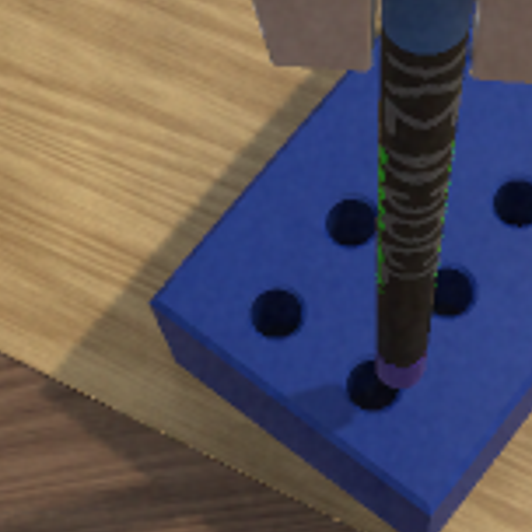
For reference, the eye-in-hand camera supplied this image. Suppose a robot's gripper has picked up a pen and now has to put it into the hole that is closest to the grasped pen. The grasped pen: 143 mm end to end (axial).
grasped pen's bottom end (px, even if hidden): (400, 366)
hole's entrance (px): (372, 384)
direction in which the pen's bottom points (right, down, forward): [-0.05, 0.25, 0.97]
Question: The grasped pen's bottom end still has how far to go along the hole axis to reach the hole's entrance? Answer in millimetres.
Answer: Unclear when looking along the axis: about 8 to 35 mm. A look from the side would help.
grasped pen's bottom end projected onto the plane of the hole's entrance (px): (399, 391)
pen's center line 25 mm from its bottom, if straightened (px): (401, 319)
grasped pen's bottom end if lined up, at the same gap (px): (372, 358)
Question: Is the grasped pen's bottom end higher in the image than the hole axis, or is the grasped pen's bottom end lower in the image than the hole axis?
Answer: lower
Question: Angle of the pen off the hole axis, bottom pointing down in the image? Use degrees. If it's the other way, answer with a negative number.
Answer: -1
